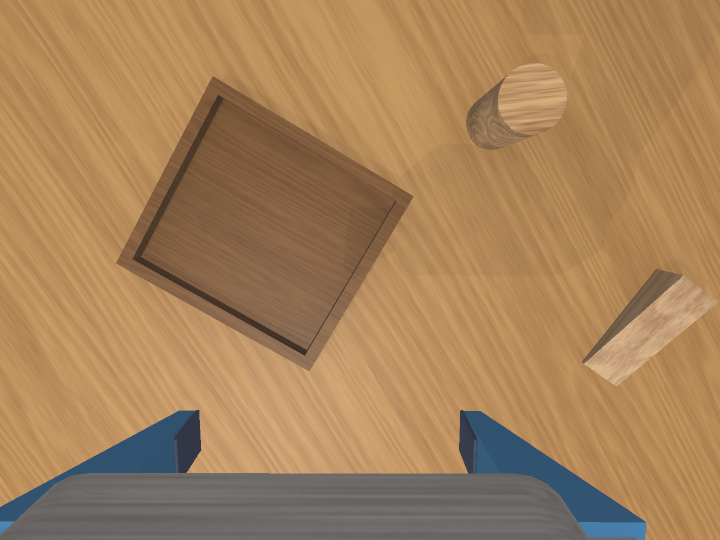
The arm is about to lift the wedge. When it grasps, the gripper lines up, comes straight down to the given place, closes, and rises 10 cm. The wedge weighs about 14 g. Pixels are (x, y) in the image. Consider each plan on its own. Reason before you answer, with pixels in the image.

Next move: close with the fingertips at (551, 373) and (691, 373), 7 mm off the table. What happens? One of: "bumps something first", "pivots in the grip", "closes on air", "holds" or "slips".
Way in: clear.
The fingers overlap it by 2 mm from their tips.
They meet a corner or a slope.
That's too steep for friction to hold.
Answer: slips

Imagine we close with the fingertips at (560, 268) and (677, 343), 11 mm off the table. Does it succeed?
Way in: clear.
The fingers overlap it by 6 mm from their tips.
Width at the pads: 24 mm
Once gripped, the pads press on it head-on.
Weight: about 14 g
Center of mass: (652, 319), 4 mm horizontally from the middle of where it's gripped
The pads can hold that.
Answer: Yes.

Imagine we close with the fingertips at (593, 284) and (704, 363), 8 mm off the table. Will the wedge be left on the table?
Way in: clear.
The fingers overlap it by 10 mm from their tips.
Width at the pads: 24 mm
Once gripped, the pads press on it head-on.
Weight: about 14 g
Center of mass: (652, 319), 3 mm horizontally from the middle of where it's gripped
The pads can hold that.
Answer: No.

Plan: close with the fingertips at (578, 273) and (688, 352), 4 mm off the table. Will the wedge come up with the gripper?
Way in: clear.
The fingers overlap it by 13 mm from their tips.
Width at the pads: 24 mm
Once gripped, the pads press on it head-on.
Weight: about 14 g
Center of mass: (652, 319), 3 mm horizontally from the middle of where it's gripped
The pads can hold that.
Answer: Yes.

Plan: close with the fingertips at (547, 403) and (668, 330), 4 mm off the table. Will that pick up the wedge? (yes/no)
Way in: a finger hits the wedge at (685, 325).
Answer: no

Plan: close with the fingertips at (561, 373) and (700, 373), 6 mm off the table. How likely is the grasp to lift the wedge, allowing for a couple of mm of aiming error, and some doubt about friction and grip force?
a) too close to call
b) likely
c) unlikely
Way in: clear.
The fingers overlap it by 3 mm from their tips.
They meet a corner or a slope.
That's too steep for friction to hold.
Answer: c
